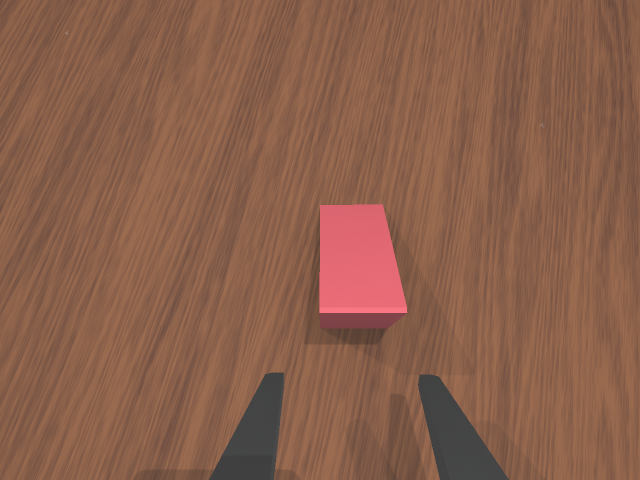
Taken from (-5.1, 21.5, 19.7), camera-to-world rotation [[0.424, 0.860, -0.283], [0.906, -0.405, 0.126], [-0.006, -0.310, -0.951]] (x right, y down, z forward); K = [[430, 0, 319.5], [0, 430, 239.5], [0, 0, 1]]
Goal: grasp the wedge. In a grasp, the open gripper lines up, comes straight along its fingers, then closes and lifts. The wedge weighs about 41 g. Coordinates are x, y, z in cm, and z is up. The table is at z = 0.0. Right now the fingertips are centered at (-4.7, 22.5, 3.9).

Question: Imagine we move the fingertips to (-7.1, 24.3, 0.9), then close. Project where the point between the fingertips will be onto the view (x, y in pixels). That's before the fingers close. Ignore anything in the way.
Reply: (358, 306)

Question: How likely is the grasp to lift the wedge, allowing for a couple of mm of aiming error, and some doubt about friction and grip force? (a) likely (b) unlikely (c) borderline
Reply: a
